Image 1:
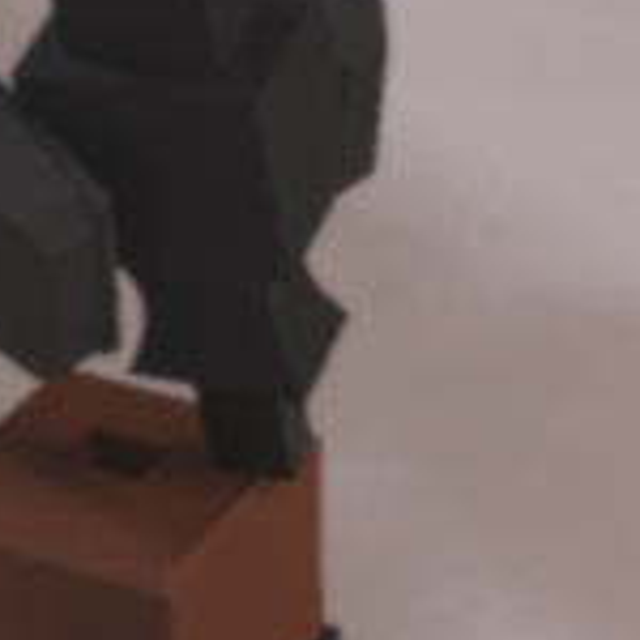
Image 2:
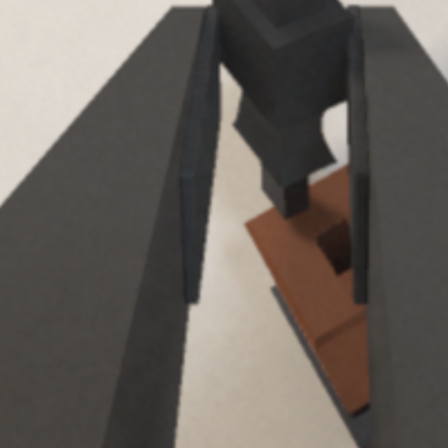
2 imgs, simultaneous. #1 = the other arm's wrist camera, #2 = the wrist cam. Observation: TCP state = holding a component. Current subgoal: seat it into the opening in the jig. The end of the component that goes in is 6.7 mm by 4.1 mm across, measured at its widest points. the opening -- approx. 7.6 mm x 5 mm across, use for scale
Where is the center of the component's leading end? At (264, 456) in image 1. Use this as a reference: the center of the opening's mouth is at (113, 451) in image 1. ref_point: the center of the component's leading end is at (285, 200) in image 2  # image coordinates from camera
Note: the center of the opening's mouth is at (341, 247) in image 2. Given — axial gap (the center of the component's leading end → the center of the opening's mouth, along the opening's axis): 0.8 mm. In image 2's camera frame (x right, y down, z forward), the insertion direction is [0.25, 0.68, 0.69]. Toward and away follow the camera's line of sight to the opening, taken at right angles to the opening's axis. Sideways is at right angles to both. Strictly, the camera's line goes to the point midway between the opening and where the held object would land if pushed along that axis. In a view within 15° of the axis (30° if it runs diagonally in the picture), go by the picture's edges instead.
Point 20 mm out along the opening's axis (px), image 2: (303, 165)
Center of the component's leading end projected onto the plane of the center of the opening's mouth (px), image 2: (286, 203)
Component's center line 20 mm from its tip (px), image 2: (283, 101)
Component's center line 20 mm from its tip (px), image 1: (218, 259)
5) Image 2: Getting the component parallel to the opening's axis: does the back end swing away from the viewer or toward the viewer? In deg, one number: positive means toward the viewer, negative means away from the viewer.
+1
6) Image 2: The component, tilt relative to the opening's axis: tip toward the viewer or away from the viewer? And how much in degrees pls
1° toward
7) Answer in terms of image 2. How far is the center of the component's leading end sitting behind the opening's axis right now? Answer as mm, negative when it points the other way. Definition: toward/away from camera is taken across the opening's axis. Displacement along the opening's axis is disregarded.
+10.9
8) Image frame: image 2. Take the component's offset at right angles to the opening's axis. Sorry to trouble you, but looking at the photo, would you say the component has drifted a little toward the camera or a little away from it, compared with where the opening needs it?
away
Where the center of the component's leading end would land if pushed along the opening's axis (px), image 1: (264, 465)
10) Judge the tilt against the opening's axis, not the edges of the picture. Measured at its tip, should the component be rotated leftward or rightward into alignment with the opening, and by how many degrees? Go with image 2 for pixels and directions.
Rightward, 16°
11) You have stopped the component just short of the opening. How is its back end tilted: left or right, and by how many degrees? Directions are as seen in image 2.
Right, 16°
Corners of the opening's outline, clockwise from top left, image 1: (54, 455), (88, 424), (173, 447), (139, 480)
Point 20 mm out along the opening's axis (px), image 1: (96, 214)
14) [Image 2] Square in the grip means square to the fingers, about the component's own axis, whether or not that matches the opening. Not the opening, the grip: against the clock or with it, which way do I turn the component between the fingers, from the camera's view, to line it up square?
with
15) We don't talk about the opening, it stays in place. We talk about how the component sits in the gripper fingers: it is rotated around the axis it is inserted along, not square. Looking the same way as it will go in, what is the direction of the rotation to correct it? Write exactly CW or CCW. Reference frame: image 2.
CW
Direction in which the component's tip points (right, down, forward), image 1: [0.18, 0.62, 0.76]
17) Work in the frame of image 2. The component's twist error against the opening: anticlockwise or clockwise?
The twist error is anticlockwise.
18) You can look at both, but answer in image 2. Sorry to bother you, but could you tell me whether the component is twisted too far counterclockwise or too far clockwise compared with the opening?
Counterclockwise
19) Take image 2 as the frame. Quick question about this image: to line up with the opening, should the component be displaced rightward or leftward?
It should be displaced rightward.
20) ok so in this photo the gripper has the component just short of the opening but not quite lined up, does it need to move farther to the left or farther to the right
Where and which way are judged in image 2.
farther to the right
